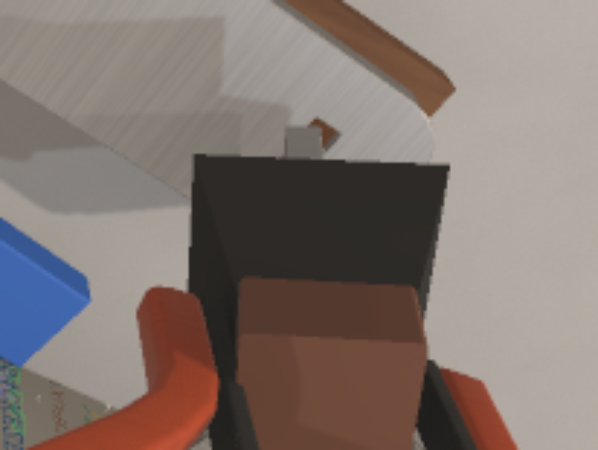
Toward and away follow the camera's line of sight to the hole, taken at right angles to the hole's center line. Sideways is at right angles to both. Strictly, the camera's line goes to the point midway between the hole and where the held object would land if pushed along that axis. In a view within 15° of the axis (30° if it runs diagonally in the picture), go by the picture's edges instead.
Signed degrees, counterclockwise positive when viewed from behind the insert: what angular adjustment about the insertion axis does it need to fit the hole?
-36
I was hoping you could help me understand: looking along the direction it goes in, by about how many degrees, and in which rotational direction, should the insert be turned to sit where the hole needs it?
36° clockwise
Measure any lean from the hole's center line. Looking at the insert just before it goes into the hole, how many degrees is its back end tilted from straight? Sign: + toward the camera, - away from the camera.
+3°
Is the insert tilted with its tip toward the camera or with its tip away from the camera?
It's tilted 3° with its tip away from the camera.
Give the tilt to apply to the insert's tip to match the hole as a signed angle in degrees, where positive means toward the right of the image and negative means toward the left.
-7°
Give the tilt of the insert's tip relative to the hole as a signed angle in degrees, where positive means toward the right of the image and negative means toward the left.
+7°
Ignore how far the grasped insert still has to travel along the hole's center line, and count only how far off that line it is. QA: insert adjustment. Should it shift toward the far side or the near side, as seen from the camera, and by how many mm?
Far side, 2.2 mm
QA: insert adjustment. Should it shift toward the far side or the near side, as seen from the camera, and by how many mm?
Far side, 2.2 mm
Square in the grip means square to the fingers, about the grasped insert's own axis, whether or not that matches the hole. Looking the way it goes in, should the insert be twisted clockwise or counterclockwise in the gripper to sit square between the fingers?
It should be twisted clockwise in the gripper.
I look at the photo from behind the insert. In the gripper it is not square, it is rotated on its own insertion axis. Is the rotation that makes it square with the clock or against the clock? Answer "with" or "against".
with
